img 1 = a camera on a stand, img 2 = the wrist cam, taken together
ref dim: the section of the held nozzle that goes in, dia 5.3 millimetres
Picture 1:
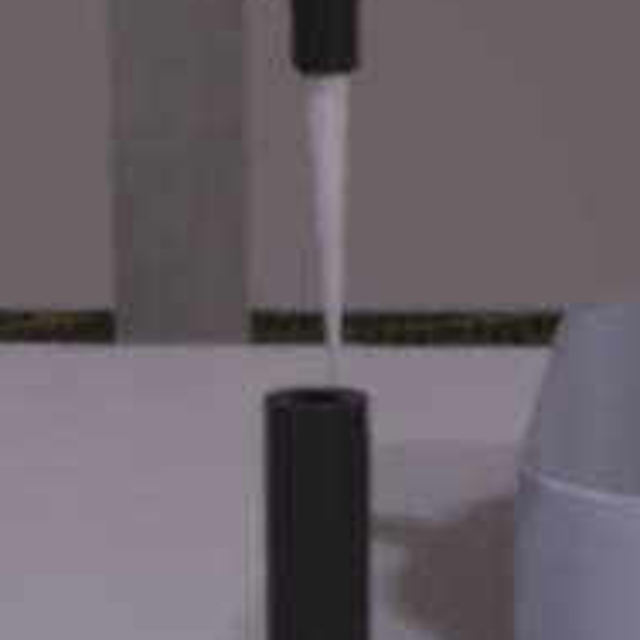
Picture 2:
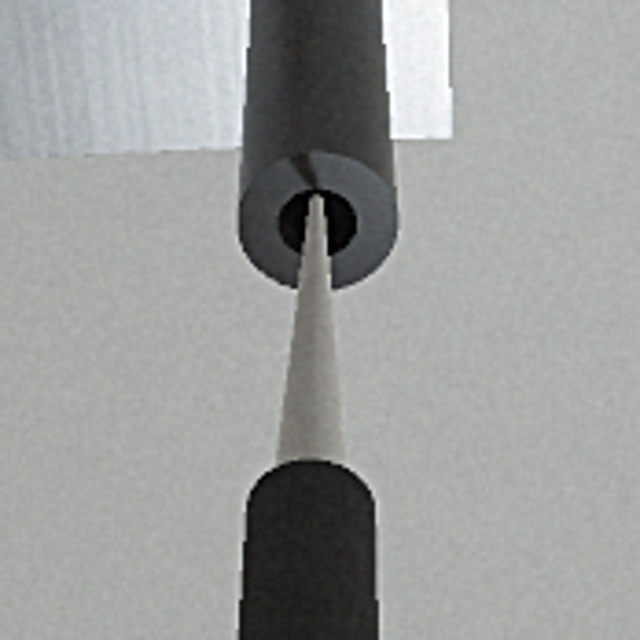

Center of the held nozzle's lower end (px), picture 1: (334, 380)
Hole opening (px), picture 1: (316, 397)
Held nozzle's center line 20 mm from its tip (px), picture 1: (330, 224)
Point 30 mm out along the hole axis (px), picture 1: (314, 159)
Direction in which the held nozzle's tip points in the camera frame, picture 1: [0.04, 0.98, 0.19]
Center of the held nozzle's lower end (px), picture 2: (316, 200)
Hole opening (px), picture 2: (317, 223)
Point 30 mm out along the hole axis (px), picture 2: (318, 437)
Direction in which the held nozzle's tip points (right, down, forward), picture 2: [0.03, -0.50, 0.87]
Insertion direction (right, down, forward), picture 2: [0.01, -0.48, 0.88]
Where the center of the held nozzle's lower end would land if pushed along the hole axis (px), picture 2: (316, 191)
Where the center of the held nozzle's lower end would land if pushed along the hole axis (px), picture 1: (334, 393)
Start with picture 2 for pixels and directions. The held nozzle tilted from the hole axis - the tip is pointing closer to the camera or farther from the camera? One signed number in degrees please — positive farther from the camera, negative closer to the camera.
-1
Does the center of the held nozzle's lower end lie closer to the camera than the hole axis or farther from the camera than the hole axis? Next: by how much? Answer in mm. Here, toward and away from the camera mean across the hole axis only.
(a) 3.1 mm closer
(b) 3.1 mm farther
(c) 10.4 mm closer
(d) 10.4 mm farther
a
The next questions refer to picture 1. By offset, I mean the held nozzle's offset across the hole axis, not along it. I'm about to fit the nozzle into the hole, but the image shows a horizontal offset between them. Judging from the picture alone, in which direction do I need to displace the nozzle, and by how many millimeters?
Left, 2.3 mm.
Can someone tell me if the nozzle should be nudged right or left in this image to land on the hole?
It should be nudged left.
